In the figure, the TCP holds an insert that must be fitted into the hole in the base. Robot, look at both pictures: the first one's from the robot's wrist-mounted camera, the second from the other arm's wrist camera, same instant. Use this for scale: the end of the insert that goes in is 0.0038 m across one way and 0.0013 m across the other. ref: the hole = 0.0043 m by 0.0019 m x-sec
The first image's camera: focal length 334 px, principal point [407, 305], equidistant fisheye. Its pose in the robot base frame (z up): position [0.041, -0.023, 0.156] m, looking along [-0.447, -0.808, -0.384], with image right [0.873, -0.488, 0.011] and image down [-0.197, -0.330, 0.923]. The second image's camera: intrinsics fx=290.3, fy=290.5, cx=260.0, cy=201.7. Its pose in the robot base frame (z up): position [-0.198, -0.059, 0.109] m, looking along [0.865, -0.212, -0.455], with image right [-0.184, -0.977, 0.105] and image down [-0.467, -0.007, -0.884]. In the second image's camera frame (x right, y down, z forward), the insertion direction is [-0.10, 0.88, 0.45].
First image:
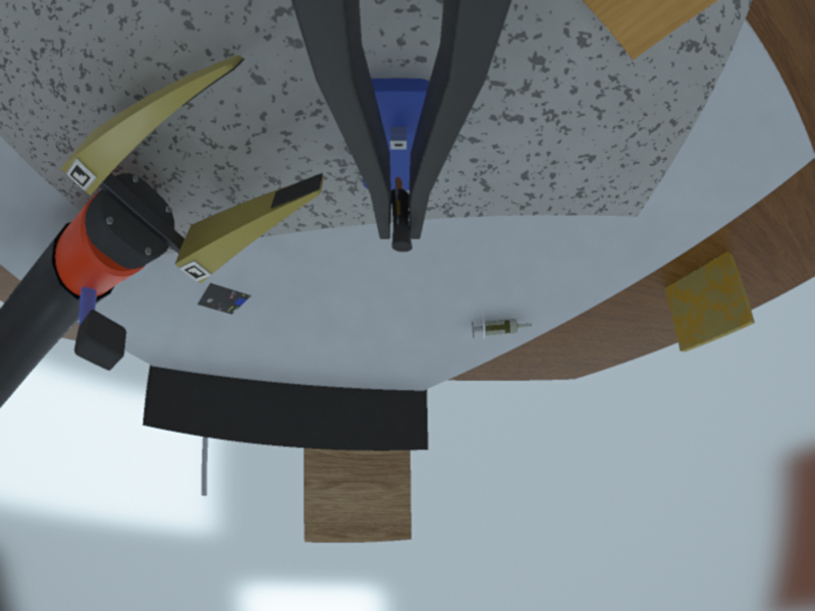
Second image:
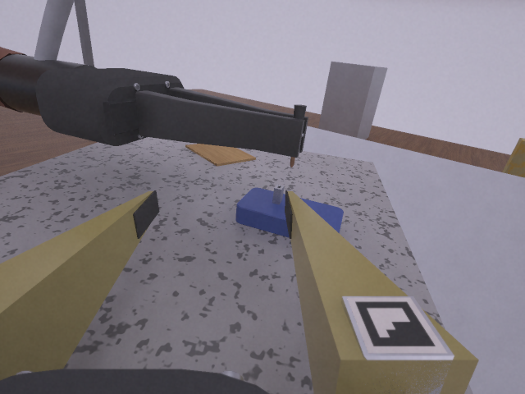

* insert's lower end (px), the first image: [398, 177]
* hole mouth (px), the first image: [398, 145]
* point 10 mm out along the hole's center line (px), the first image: [398, 158]
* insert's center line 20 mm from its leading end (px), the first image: [400, 208]
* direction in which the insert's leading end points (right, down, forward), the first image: [-0.05, -0.91, 0.41]
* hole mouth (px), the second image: [279, 186]
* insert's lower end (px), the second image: [291, 167]
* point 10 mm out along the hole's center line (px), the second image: [281, 173]
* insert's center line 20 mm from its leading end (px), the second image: [295, 138]
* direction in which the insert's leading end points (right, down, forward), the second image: [-0.09, 0.91, 0.41]
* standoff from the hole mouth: 16.5 mm
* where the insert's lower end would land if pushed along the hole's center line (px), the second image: [288, 188]
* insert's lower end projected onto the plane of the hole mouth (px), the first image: [398, 154]

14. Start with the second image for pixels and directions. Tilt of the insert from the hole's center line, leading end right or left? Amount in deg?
1° right

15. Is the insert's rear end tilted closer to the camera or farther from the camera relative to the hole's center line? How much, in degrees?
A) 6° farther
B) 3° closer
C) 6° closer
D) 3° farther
D

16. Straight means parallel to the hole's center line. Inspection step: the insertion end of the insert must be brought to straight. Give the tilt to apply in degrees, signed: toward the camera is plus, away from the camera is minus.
-3°

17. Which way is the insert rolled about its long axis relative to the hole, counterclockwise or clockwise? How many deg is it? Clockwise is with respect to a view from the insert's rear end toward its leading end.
Unclear from this view: somewhere between 55° clockwise and 13° clockwise. A closer look or another angle would help.

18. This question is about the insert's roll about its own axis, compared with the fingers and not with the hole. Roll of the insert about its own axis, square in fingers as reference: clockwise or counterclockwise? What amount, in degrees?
Hard to tell from this view: probably between 53° clockwise and 12° clockwise. A closer look or another angle would help.

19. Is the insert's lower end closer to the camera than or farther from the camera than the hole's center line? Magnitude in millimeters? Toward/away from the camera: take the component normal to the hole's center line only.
1.3 mm closer

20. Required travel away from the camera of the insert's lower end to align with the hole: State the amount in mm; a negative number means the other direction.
1.3

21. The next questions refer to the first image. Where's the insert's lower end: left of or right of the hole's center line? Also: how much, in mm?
0.1 mm right
